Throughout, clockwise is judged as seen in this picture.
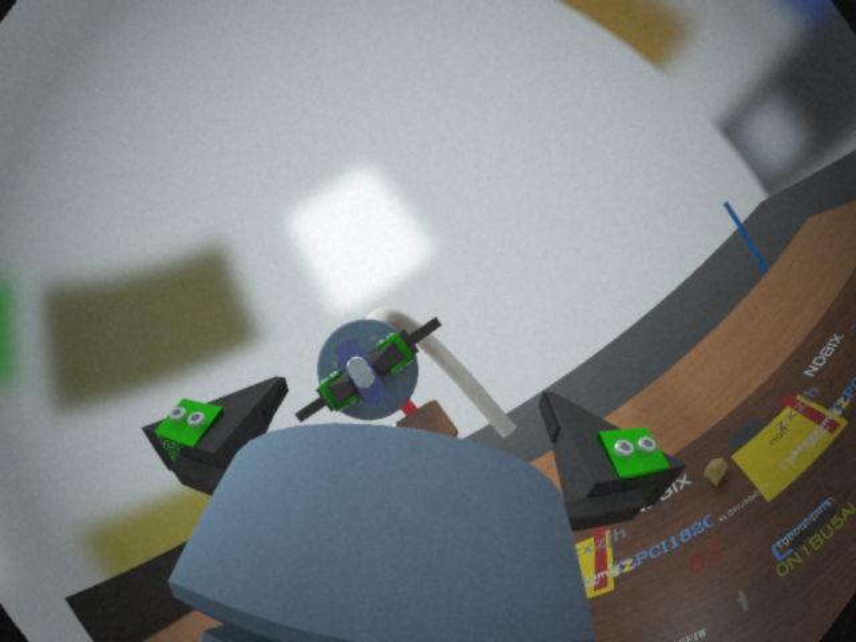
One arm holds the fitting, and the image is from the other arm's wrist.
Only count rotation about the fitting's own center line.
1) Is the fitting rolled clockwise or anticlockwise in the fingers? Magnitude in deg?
Clockwise, 3°
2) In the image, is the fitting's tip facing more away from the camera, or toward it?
Toward
